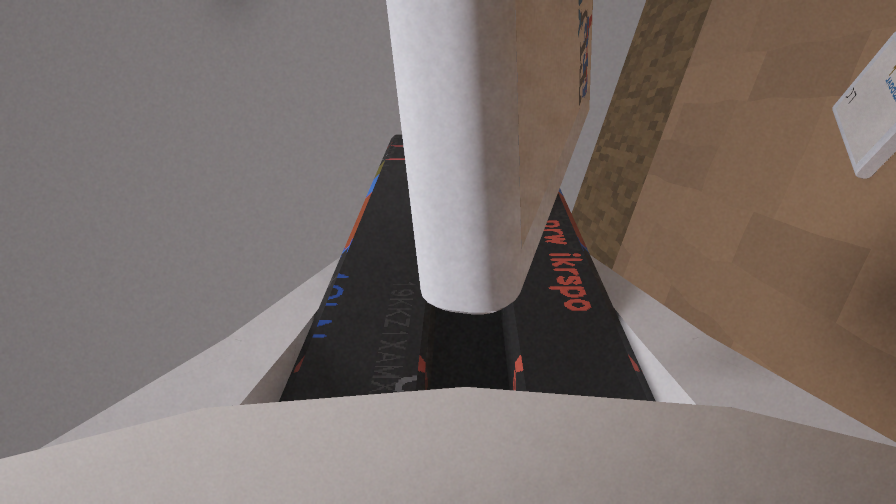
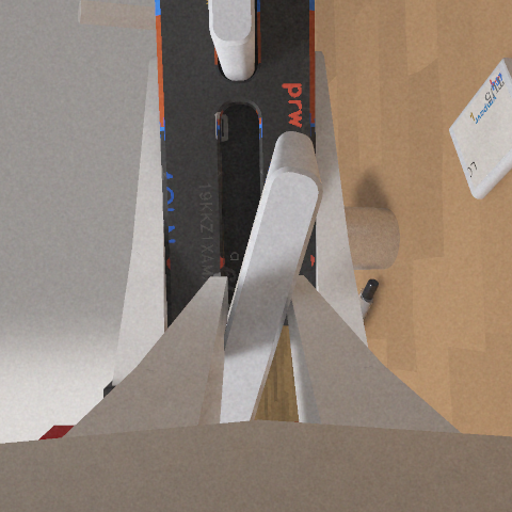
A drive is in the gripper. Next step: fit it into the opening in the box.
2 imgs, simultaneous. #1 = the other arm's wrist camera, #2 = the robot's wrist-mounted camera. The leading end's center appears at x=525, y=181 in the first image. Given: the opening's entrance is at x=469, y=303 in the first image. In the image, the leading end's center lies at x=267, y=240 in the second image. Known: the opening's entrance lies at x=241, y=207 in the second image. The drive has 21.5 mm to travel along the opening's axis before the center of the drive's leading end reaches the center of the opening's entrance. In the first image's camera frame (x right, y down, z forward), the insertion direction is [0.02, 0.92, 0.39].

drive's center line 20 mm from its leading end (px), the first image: x=522, y=19
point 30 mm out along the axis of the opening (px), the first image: x=468, y=104
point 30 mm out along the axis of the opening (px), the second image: x=239, y=215
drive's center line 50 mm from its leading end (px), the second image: x=258, y=301
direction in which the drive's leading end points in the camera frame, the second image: [0.08, -0.28, 0.96]
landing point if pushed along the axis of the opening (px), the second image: x=266, y=232
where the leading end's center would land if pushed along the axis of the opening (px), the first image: x=521, y=328
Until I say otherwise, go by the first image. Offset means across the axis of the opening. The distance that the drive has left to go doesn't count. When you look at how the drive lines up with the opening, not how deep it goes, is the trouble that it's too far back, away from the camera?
No
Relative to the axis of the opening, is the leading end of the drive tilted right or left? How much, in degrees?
right, 3.0°
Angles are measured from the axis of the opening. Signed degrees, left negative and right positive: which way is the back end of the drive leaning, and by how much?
-3.0°
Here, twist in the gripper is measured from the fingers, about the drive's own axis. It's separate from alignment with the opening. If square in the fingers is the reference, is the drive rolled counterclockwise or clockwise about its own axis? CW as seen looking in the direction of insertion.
clockwise
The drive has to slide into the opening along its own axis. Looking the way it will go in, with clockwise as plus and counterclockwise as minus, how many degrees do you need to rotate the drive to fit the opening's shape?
-16.7°
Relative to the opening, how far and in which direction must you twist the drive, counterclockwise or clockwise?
Twist it 16.7° counterclockwise.
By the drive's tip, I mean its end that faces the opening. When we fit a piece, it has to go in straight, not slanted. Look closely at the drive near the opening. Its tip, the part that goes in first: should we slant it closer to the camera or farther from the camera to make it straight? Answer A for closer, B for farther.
A
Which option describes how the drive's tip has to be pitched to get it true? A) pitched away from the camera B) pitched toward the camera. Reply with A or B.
B
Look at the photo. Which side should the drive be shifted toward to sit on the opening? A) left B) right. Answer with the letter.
A
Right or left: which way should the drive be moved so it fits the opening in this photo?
left
